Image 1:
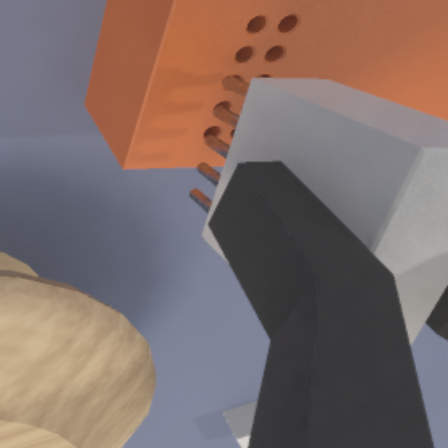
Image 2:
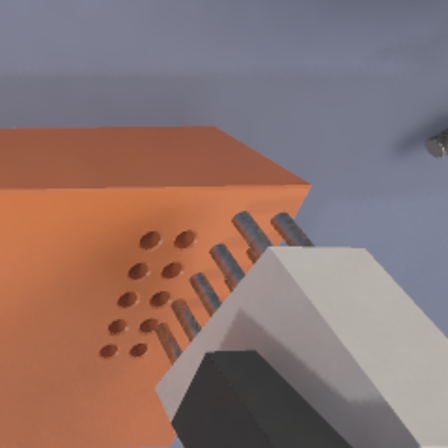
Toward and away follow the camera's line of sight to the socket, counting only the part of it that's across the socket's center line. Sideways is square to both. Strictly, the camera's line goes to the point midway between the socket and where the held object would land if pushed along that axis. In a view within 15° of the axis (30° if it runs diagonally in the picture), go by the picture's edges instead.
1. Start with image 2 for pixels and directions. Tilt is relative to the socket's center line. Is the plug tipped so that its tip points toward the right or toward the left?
Its tip points toward the right.
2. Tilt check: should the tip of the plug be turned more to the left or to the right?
left
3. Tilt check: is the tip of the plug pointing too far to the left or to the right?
right
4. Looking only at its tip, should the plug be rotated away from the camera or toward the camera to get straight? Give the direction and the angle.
Away from the camera, 8°
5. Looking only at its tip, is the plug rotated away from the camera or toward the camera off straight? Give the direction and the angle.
Toward the camera, 8°
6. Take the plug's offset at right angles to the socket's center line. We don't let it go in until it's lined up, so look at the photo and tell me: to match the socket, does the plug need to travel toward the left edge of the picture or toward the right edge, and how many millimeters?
Toward the left edge, 9 mm
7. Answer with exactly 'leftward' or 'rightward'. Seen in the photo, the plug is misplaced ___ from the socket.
rightward
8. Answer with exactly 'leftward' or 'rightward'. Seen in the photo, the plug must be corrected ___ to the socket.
leftward
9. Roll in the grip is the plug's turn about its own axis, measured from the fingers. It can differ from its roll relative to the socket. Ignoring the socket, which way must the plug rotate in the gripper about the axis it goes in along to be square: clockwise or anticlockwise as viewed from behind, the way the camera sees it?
anticlockwise
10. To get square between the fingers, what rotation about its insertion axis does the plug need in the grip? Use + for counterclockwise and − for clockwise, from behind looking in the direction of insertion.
2°
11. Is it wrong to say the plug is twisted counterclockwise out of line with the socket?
Yes
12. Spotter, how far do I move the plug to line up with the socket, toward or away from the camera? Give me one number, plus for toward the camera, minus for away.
-2 mm
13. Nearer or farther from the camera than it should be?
nearer
